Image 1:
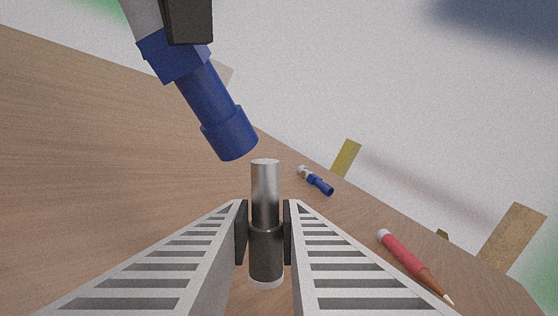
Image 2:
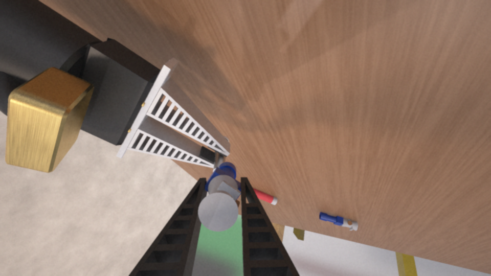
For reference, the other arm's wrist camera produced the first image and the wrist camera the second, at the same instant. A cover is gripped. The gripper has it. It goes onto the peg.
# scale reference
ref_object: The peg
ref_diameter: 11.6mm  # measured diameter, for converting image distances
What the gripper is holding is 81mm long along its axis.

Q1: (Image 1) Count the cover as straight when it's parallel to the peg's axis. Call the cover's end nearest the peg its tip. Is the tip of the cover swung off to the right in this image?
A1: Yes.
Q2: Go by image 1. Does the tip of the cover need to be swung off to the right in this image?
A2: No.
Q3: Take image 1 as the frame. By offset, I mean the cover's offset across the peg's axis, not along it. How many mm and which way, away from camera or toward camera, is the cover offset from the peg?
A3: 4.3 mm away from the camera.
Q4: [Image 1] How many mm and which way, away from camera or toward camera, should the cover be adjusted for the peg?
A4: 4.3 mm toward the camera.
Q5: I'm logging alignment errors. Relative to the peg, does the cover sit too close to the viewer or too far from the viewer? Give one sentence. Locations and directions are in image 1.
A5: It sits too far from the viewer.
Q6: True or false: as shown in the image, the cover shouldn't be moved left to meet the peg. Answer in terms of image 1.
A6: True
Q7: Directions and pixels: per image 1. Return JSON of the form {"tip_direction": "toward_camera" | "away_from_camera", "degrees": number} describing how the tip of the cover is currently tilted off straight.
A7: {"tip_direction": "away_from_camera", "degrees": 18}
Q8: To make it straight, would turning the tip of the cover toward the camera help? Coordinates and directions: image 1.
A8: Yes
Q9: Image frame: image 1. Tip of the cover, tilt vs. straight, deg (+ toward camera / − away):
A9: -18°
